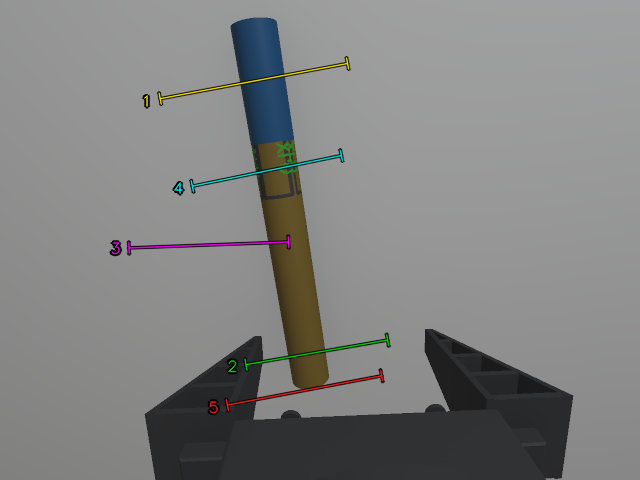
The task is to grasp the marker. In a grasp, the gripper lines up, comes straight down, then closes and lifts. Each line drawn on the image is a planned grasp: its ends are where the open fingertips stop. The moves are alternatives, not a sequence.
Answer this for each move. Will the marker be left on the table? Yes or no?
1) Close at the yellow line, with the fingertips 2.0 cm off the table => Yes
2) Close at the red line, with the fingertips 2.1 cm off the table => Yes
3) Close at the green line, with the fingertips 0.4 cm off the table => No
